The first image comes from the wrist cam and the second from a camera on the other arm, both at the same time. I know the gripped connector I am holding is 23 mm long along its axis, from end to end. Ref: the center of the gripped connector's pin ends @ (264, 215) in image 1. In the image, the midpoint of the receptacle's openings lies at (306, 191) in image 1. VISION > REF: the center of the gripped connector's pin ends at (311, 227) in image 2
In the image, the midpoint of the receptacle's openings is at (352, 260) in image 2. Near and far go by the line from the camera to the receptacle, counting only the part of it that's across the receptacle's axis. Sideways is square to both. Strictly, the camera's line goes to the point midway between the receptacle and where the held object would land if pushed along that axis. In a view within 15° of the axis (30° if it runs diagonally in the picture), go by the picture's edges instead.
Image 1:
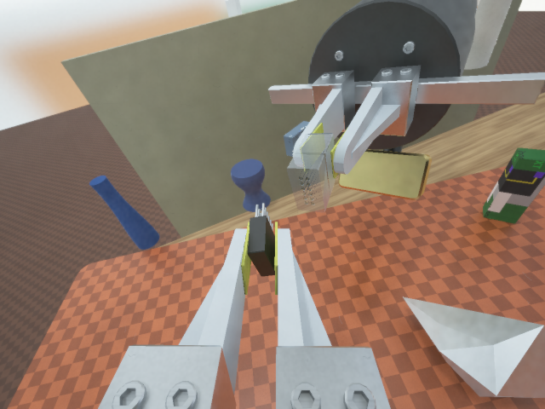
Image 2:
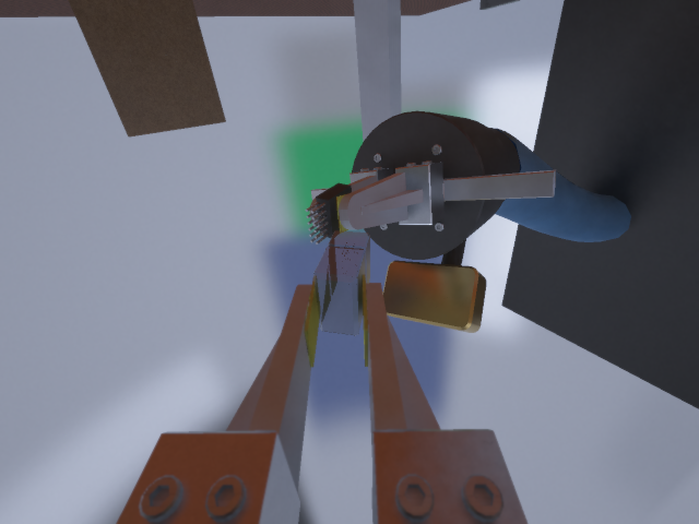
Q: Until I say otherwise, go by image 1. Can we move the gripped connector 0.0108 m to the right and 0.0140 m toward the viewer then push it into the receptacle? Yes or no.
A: No. Tilt the gripped connector's rear end 19° to the left and 10° away from the viewer, pivoting on its leading end. Then make that move, and push it straight in.
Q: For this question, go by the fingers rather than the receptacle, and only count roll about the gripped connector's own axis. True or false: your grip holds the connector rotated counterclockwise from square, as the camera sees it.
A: True
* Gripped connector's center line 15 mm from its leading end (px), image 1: (263, 246)
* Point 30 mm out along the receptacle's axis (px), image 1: (278, 259)
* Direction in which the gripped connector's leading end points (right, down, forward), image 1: [0.01, -0.72, 0.69]
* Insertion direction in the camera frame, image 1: [0.37, -0.71, 0.59]
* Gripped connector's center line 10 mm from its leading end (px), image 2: (328, 215)
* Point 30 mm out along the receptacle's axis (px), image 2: (366, 220)
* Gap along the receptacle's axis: 0.0085 m
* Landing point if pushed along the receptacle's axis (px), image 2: (304, 239)
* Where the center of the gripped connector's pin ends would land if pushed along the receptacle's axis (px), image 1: (272, 200)
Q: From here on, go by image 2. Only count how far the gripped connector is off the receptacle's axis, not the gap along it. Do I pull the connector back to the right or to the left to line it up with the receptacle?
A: right
